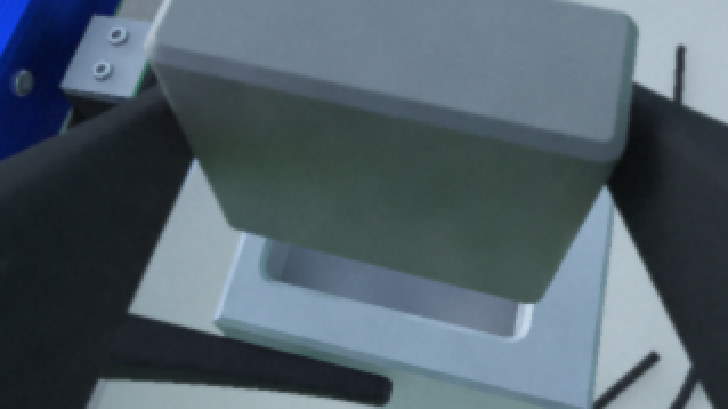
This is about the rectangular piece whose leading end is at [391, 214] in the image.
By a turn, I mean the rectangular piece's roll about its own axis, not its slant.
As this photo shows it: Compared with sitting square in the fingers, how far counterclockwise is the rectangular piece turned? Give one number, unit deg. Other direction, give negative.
-15.1
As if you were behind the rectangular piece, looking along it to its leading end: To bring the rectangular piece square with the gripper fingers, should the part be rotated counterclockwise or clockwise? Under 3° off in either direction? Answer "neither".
counterclockwise
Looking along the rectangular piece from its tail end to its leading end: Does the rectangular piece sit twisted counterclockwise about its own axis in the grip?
no
